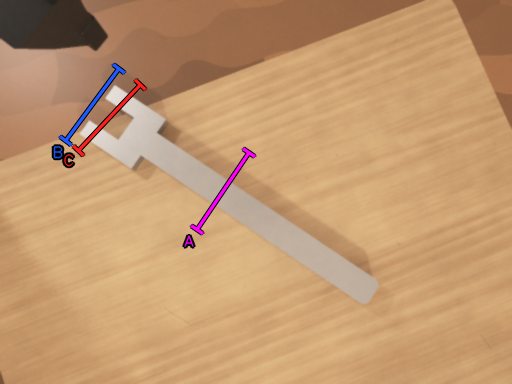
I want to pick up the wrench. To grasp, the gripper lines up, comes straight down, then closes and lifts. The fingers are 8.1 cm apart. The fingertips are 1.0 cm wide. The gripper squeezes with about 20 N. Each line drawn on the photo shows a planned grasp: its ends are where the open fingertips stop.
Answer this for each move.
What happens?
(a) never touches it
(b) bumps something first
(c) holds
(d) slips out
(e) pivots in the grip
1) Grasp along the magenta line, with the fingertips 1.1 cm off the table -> c
